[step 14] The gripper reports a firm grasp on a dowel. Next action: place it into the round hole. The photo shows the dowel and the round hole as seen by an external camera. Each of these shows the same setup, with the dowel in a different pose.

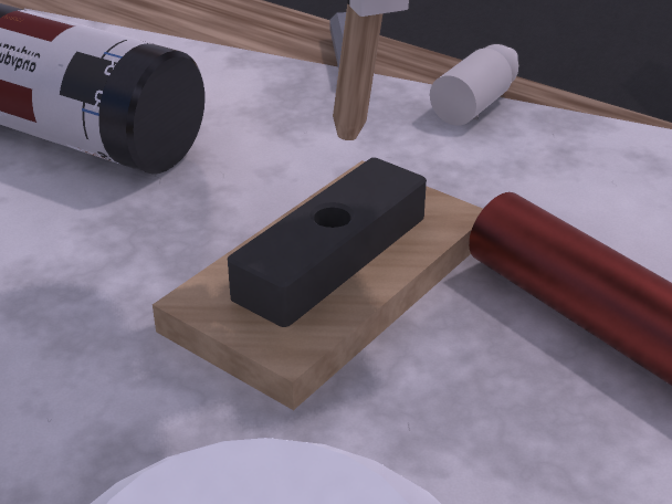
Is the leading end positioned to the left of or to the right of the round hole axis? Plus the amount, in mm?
Right, 4.9 mm
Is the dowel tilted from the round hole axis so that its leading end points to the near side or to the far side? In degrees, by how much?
Near side, 2°

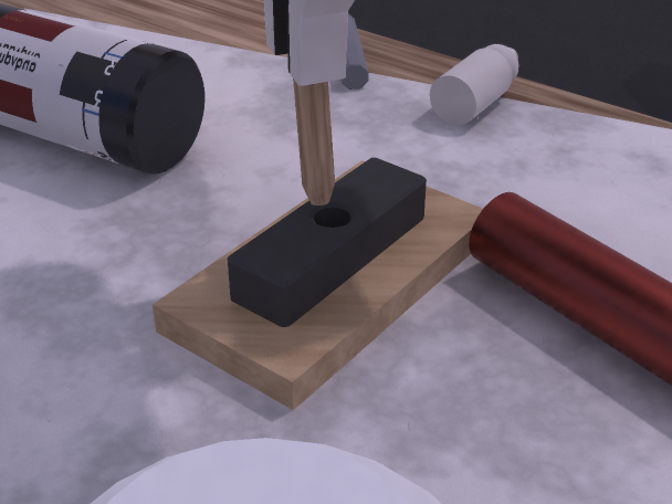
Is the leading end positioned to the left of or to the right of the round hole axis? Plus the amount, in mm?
Left, 4.2 mm
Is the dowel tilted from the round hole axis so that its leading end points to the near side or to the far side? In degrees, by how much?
Near side, 10°

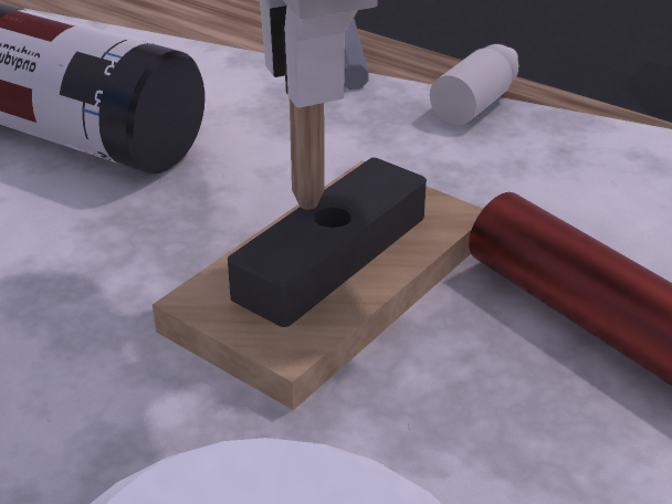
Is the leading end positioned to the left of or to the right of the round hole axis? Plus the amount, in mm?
Left, 8.4 mm
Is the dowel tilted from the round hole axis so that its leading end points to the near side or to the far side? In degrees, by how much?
Far side, 3°

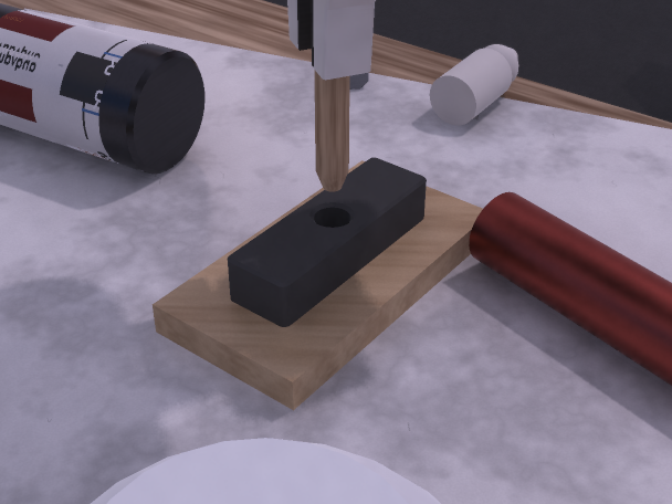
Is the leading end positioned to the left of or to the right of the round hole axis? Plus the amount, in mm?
0.0 mm
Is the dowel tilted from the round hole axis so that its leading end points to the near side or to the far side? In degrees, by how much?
0°

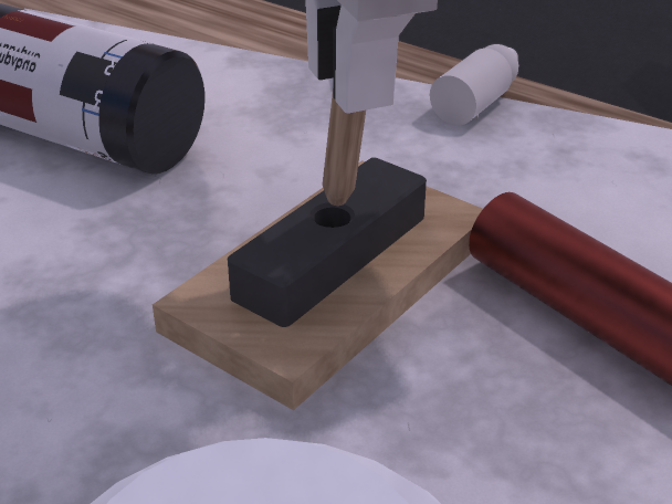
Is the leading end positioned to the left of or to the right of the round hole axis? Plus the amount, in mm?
Right, 1.6 mm
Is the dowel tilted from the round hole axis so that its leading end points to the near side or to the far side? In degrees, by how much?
Far side, 10°
